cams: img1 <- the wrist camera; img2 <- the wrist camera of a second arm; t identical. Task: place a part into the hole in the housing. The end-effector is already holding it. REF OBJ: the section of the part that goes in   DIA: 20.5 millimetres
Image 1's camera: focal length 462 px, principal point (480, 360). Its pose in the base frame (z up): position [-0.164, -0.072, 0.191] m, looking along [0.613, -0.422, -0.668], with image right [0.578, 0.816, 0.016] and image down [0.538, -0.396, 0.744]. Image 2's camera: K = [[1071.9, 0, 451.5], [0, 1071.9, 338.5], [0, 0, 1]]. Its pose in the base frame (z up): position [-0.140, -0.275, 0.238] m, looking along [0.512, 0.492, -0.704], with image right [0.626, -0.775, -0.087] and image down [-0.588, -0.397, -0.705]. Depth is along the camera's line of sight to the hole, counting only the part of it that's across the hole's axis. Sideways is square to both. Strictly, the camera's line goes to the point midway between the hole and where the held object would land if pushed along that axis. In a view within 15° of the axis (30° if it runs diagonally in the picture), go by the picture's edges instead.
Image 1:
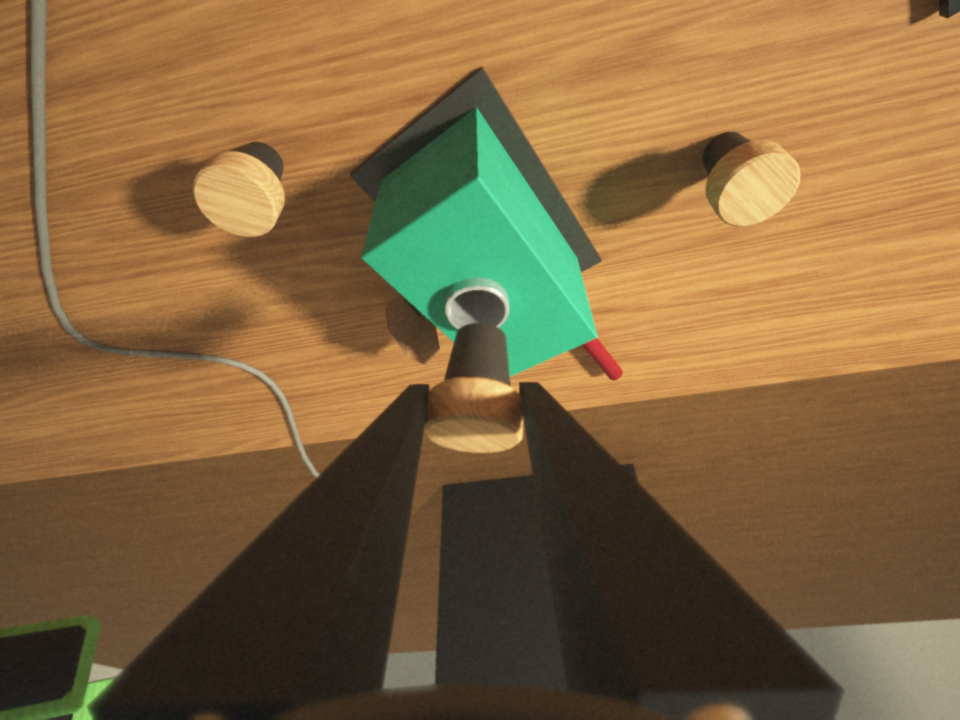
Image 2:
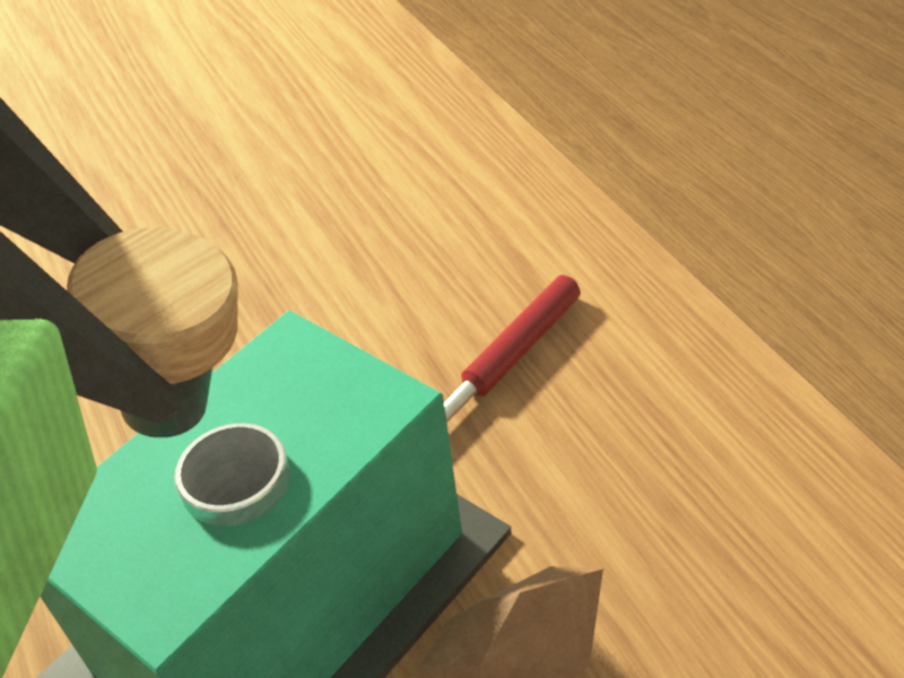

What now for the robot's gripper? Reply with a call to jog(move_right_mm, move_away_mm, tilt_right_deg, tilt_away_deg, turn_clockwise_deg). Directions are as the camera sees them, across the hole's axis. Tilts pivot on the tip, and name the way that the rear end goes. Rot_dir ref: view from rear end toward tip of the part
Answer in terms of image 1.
jog(-1.1, 8.0, 5, -12, 0)
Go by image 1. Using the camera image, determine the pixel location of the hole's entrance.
(477, 311)
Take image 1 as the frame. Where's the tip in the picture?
(481, 337)
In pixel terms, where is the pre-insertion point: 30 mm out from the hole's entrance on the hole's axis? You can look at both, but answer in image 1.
(478, 373)
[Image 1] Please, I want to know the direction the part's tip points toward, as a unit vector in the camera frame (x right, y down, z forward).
[0.07, -0.86, 0.50]
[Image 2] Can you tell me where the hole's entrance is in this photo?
(229, 464)
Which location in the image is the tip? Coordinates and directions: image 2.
(163, 404)
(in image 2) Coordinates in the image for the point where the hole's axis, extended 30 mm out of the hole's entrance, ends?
(193, 367)
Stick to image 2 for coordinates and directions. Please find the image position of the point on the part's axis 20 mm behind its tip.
(158, 335)
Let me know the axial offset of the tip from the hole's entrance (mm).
21.2
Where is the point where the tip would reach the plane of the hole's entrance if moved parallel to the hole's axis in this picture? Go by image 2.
(191, 471)
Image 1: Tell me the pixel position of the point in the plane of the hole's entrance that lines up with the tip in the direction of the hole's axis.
(480, 295)
